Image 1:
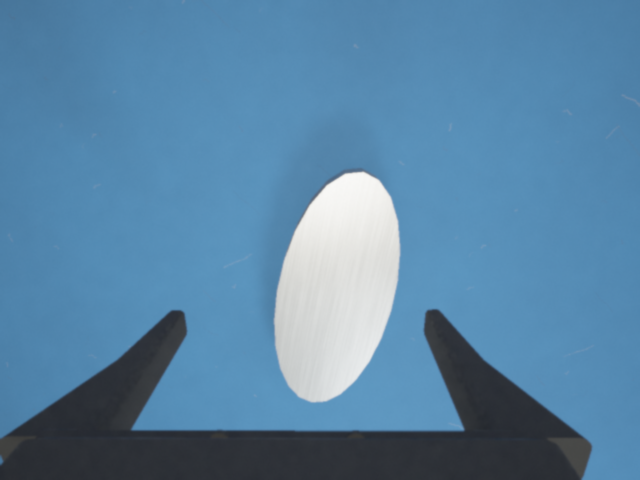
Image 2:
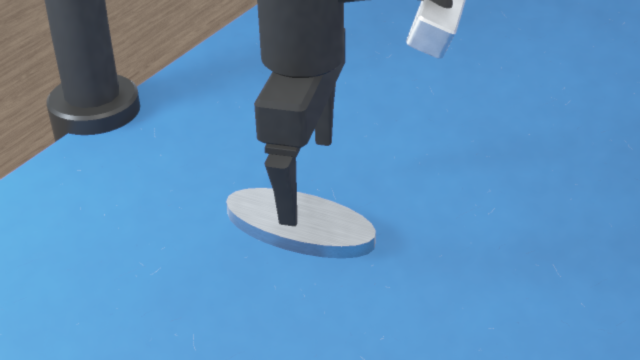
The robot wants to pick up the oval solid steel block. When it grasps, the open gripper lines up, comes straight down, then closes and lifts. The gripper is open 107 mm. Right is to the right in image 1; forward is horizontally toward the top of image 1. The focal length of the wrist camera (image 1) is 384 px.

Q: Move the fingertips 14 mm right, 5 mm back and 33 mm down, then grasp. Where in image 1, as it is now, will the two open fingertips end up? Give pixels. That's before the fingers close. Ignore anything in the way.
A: (234, 297) and (435, 296)

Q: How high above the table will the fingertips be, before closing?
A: 6 mm

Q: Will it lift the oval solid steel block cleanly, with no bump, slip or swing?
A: Yes
